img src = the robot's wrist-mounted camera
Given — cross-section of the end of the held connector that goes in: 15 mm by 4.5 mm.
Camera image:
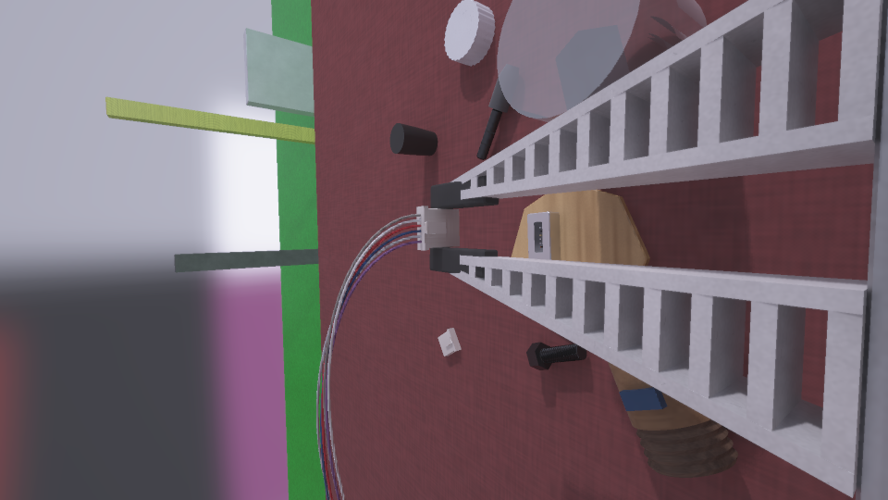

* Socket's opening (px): [538, 237]
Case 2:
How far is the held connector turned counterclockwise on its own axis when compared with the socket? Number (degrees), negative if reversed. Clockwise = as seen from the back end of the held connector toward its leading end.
-1
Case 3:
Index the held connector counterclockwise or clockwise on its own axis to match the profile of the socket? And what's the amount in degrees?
Counterclockwise, 1°
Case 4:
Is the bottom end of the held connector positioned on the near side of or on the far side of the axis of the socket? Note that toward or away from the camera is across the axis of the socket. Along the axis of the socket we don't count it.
Near side
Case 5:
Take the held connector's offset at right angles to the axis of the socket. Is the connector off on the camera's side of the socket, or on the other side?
the camera's side
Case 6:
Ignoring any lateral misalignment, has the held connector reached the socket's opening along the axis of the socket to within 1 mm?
No
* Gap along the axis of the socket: 56.4 mm
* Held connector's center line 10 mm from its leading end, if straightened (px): [436, 228]
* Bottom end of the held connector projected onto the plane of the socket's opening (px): [545, 227]
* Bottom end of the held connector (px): [456, 228]
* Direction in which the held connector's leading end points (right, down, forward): [0.80, -0.04, 0.60]
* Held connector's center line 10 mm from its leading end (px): [436, 228]
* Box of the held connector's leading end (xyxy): [452, 209, 460, 246]
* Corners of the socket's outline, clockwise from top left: [533, 222], [542, 221], [542, 252], [534, 252]
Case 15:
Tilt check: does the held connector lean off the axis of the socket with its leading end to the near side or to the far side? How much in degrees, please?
Far side, 1°
